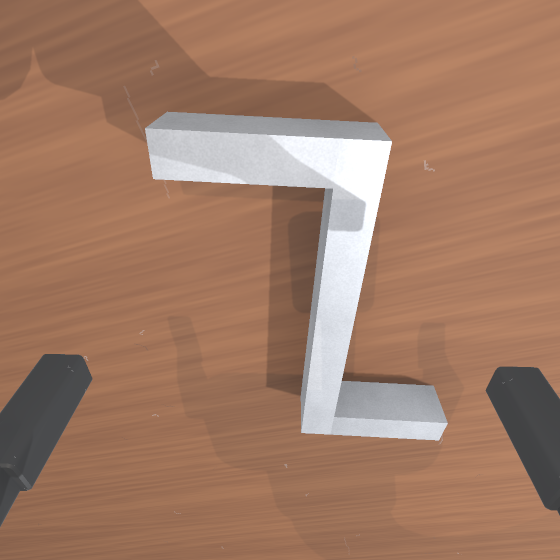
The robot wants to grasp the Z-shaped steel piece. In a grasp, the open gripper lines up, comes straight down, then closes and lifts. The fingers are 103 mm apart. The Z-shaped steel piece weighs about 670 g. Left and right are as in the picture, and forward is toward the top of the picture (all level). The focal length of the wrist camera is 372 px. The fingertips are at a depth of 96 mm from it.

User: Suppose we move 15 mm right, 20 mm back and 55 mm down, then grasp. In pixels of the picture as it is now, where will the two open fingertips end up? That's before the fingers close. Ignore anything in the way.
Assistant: [200, 298] and [454, 304]

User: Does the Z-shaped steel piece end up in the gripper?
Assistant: Yes.
